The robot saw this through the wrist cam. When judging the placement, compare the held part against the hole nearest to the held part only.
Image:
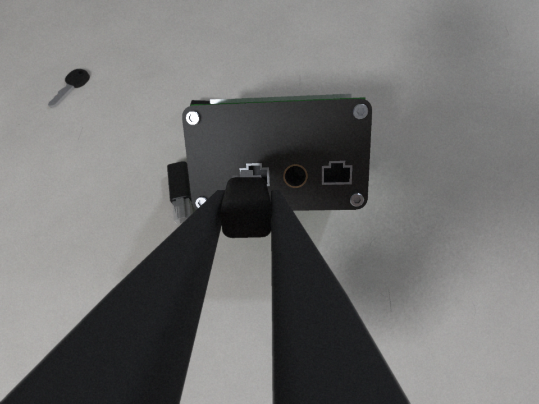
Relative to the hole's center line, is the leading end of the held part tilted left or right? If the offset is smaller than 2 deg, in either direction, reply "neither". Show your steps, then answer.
Leading end at x=246, y=183
30 mm back along its center line: x=246, y=204
If it were straight, that would be at x=235, y=205
The difference has a component of 11.7 px right
At about 3.05 px/mm, that's 11.7 / 3.05 = 3.8 mm
Its back end leans asin(3.8 / 30) = 7° that way, so its leading end points left
Answer: Left

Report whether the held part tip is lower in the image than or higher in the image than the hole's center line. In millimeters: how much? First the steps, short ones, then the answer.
Leading end at x=246, y=183, hole at x=254, y=177
Gap along the axis ≈ 24.7 mm
Pushed straight in, it lands at x=253, y=170
Its miss has a component of 6.5 px up in the image
Scale that way ≈ 2.01 px/mm
Offset = 6.5 / 2.01 = 3.2 mm
Answer: 3.2 mm higher

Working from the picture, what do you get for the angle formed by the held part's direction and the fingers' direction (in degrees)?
9

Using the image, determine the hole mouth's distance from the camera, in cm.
16.0 cm

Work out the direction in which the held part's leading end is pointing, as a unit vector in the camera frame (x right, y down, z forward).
[-0.07, -0.29, 0.96]

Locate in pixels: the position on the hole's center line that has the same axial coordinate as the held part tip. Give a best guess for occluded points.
x=248, y=190
